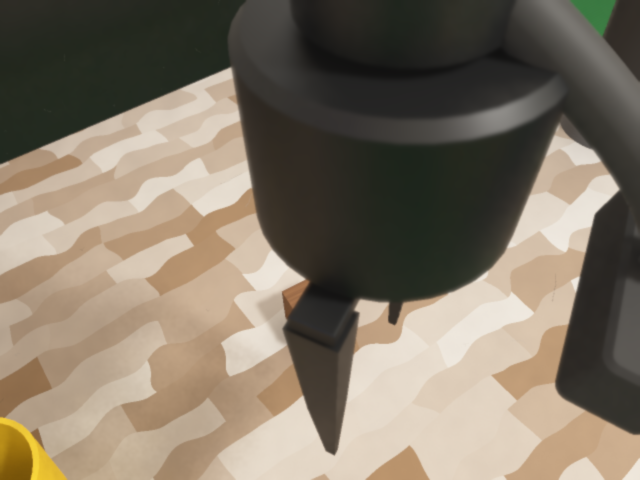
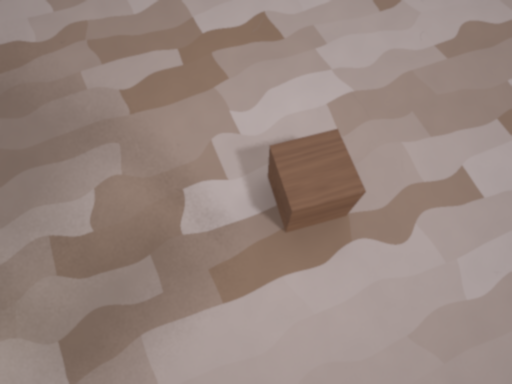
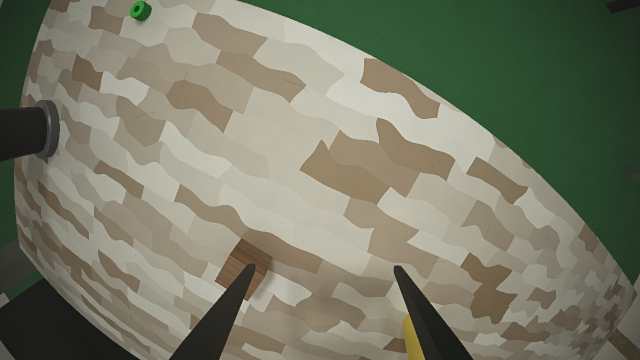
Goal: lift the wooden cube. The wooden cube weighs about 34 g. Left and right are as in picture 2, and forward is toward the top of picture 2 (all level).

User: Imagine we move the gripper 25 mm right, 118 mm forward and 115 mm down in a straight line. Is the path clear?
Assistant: No.
